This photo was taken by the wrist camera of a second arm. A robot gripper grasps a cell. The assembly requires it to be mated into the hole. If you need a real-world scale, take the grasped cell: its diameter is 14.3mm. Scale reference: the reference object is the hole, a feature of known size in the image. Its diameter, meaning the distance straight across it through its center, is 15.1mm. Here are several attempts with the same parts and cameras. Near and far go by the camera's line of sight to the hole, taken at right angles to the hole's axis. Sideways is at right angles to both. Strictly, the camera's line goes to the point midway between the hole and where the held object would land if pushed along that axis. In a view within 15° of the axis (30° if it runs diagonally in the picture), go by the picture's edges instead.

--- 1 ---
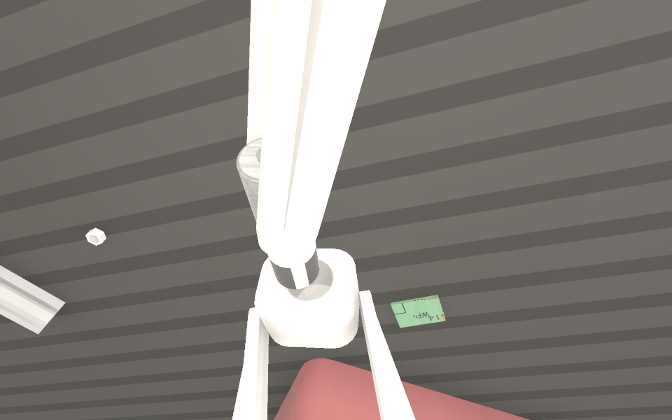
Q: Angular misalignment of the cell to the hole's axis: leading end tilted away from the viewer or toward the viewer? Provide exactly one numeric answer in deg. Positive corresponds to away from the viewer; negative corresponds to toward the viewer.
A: 4.3
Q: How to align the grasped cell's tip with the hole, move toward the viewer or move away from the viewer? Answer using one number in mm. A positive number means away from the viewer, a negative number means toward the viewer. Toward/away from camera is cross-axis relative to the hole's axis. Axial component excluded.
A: -3
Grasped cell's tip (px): [297, 269]
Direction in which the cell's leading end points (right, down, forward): [0.05, 0.60, 0.79]

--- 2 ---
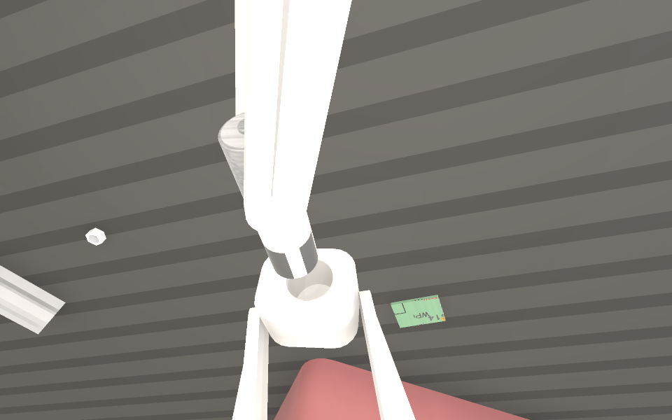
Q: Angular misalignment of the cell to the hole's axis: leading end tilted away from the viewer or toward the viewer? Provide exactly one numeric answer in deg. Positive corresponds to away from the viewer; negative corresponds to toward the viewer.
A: -0.9
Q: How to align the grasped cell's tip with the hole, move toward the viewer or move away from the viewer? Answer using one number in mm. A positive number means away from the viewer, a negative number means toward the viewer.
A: -4
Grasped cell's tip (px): [295, 259]
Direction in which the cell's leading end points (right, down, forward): [0.12, 0.66, 0.75]

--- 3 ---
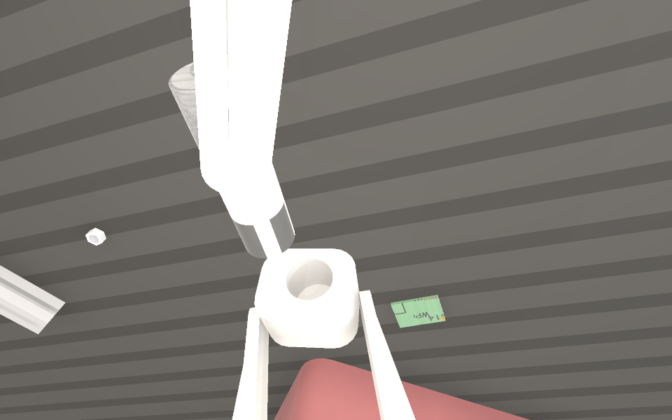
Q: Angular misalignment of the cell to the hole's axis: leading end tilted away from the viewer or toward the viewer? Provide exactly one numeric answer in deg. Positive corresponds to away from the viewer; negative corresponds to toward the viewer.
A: -4.8
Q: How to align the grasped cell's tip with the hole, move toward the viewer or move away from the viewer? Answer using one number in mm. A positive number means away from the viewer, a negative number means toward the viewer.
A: -4
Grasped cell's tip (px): [270, 239]
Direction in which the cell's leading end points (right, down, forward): [0.15, 0.70, 0.70]

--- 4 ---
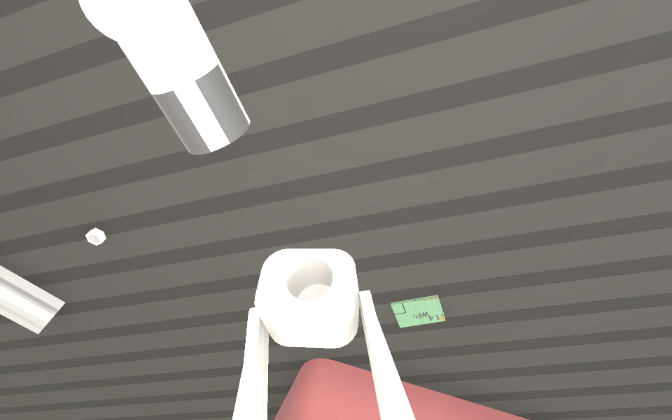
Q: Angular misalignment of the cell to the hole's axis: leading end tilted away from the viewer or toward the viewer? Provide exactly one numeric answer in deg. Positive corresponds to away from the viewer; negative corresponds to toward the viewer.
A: -13.8
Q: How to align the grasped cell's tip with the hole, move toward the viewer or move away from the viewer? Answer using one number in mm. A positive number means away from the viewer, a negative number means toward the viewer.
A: -4
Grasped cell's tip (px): [219, 136]
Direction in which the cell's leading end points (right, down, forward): [0.32, 0.74, 0.59]

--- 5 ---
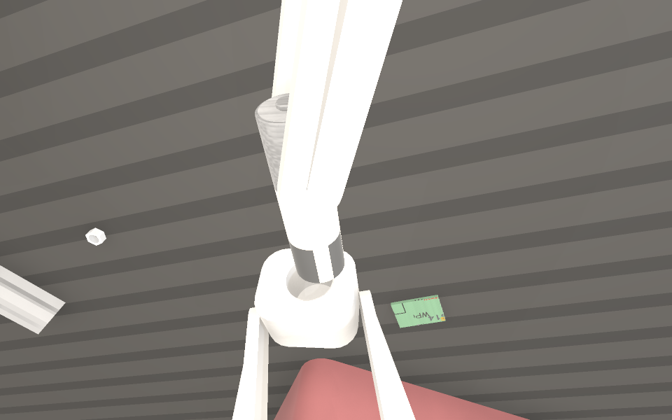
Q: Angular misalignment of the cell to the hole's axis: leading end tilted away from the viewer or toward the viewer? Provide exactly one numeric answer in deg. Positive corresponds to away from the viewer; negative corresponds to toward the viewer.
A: -8.2
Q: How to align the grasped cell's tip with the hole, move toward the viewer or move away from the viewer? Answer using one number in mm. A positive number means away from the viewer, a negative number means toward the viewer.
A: 4
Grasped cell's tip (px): [320, 264]
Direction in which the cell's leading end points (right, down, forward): [0.11, 0.75, 0.65]

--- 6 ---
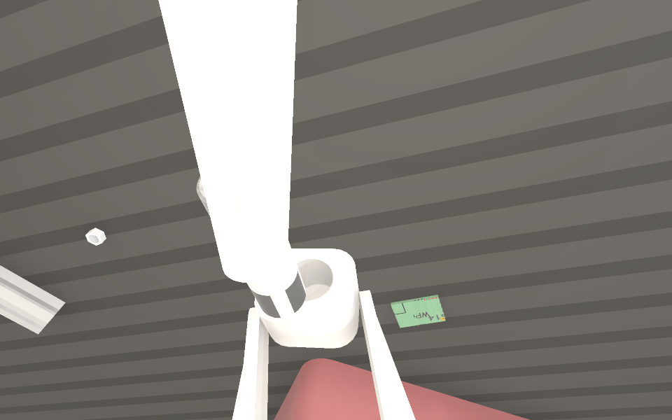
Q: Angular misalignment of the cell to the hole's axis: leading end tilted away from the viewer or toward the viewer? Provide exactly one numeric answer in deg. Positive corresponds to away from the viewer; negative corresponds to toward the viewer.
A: 0.1
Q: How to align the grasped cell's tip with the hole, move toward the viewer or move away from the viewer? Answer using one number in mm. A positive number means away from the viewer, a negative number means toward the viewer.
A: 5
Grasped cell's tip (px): [282, 296]
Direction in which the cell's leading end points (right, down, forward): [0.12, 0.64, 0.76]

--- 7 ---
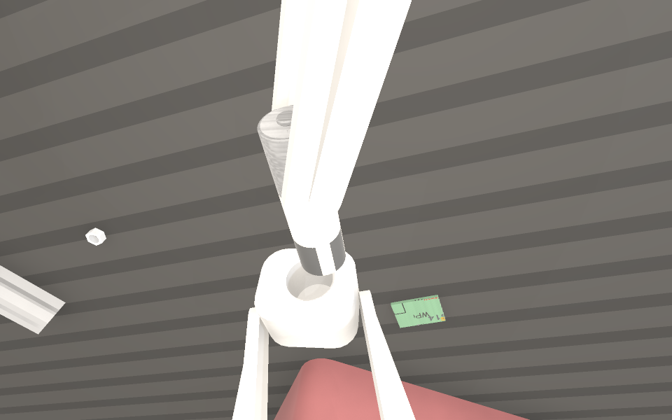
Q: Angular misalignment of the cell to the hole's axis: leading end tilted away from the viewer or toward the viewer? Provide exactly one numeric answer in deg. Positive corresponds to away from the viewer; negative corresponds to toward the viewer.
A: -4.1
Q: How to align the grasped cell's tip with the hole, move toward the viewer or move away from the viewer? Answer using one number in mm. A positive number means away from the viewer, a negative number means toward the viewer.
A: -3
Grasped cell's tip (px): [323, 257]
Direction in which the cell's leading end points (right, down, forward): [0.14, 0.69, 0.71]

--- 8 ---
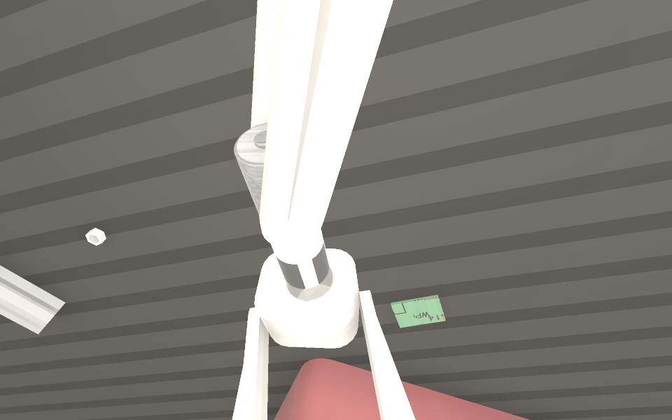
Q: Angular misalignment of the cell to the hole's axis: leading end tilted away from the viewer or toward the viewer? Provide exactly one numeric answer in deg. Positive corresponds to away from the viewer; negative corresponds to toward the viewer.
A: 0.0
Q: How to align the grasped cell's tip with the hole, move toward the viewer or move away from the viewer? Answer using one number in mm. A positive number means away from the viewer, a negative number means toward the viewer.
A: 0
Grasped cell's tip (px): [306, 269]
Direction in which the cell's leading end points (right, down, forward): [0.12, 0.65, 0.75]
